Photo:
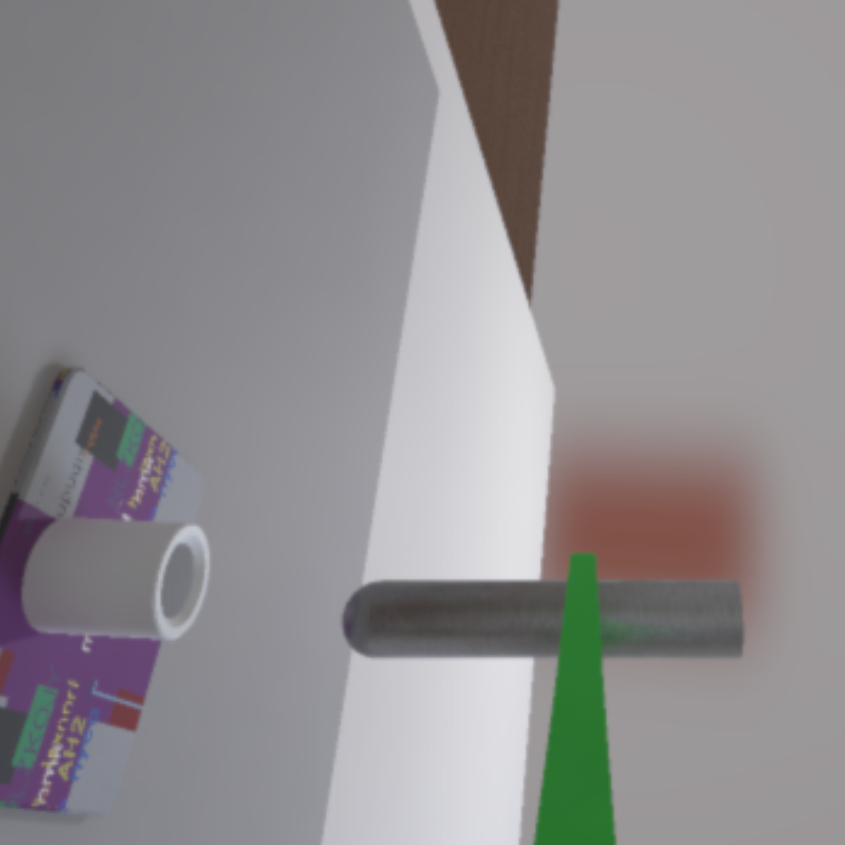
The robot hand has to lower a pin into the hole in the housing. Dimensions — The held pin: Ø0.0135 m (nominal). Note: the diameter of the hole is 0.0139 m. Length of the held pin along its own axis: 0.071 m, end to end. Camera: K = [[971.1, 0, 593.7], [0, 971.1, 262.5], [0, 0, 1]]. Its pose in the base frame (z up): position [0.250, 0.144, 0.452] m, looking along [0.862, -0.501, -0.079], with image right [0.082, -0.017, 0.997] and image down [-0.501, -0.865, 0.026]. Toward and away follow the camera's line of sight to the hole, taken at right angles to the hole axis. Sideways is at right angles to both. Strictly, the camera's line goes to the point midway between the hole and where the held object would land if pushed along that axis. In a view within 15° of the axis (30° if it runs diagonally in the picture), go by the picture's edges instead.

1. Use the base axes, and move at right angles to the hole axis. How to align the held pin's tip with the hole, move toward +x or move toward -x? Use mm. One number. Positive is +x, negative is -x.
7.4
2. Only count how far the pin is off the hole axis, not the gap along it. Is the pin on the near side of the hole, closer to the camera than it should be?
Yes
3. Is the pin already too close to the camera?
Yes
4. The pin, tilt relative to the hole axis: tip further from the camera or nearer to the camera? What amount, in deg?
Nearer, 3 degrees
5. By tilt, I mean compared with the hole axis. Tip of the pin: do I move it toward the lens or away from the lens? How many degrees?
Away from the lens, 3°
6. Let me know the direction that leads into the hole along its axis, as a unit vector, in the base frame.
[0.00, 0.00, -1.00]
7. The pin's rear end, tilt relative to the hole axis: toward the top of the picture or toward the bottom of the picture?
Up
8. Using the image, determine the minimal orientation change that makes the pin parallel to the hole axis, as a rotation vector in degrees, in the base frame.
[0, -4, 0]
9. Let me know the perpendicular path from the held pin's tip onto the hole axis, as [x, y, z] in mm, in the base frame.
[7.4, -0.8, 0.0]
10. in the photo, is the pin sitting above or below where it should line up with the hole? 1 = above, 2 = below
2
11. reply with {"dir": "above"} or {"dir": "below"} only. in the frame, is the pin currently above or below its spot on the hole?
{"dir": "below"}
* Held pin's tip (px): (343, 619)
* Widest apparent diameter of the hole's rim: 78 px
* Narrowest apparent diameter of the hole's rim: 33 px
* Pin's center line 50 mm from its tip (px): (619, 618)
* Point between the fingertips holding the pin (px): (583, 596)
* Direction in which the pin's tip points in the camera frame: [-1.00, 0.00, 0.01]
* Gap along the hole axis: 33.7 mm
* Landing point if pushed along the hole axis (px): (165, 608)
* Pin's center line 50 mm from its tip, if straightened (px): (619, 634)
